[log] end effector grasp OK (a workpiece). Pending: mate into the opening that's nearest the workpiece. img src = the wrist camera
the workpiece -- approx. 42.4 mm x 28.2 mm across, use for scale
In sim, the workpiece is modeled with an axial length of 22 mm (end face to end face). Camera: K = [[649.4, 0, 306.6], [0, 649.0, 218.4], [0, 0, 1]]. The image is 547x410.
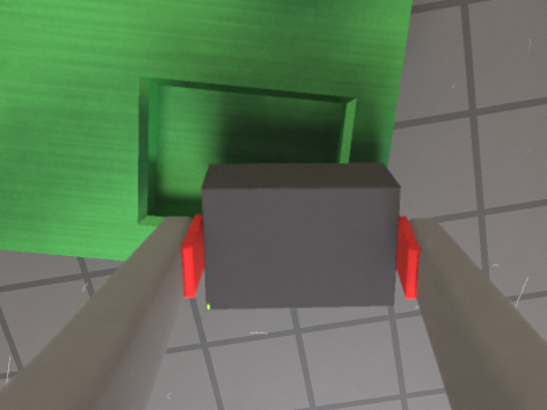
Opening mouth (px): (243, 163)
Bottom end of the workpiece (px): (296, 218)
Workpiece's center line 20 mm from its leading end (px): (301, 246)
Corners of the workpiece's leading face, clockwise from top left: (209, 163), (382, 162), (378, 268), (213, 271)
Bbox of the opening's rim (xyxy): [145, 85, 347, 235]
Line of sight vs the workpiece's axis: 18 deg
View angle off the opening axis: 16 deg
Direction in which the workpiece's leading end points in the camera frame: [-0.06, -0.31, 0.95]
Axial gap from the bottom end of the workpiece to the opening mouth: 4.0 mm
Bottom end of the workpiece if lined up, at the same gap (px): (241, 167)
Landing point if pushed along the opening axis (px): (296, 212)
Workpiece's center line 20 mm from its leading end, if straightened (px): (295, 249)
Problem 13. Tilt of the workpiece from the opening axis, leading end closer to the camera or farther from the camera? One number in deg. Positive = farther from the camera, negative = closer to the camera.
3
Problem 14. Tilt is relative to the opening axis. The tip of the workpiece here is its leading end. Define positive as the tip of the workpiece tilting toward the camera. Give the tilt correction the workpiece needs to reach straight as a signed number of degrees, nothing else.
3
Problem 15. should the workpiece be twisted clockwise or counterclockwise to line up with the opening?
clockwise
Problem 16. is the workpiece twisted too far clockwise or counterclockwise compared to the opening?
counterclockwise
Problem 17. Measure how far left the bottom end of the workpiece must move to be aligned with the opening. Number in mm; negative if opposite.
15.2
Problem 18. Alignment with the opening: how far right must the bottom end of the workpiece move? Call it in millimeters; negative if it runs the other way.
-15.2
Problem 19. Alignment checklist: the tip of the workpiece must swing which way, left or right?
right
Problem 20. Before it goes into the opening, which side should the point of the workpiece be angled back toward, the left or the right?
It should be angled back toward the right.
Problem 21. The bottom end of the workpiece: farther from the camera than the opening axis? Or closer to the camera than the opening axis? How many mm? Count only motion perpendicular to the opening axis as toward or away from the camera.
Farther, 10.7 mm
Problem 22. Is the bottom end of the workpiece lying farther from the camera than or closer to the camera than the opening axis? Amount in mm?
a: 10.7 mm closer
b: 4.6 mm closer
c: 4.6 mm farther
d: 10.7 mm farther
d
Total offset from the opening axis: 18.6 mm
